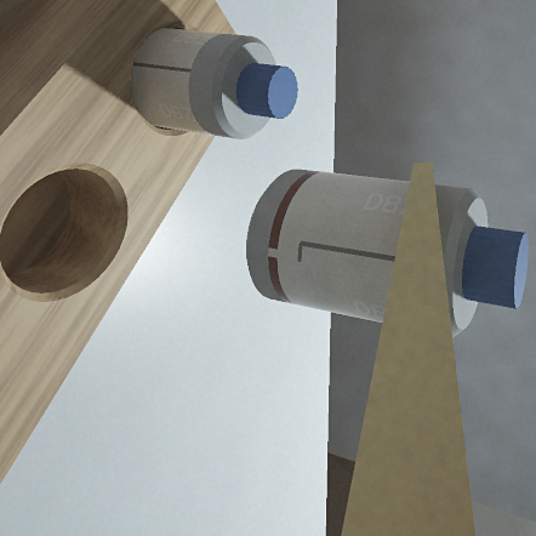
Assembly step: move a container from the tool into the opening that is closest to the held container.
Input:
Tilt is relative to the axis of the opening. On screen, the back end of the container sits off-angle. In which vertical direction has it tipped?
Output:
Up

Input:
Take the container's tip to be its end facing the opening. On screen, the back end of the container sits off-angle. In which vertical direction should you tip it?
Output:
Down

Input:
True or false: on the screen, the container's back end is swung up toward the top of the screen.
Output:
True

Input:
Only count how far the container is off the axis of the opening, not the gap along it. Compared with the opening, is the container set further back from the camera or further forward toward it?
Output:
Further back

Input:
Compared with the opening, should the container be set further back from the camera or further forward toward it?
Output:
Further forward

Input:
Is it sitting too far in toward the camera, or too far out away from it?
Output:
Too far out away from it

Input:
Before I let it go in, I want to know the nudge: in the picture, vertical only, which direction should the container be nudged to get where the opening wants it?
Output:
Down

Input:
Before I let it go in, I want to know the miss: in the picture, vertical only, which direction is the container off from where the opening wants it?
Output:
Up

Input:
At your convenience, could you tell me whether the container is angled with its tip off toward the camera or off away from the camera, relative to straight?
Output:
Away

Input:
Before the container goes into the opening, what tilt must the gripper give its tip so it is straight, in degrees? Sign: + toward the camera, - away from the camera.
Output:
+3.2°

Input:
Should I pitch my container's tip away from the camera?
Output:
No.
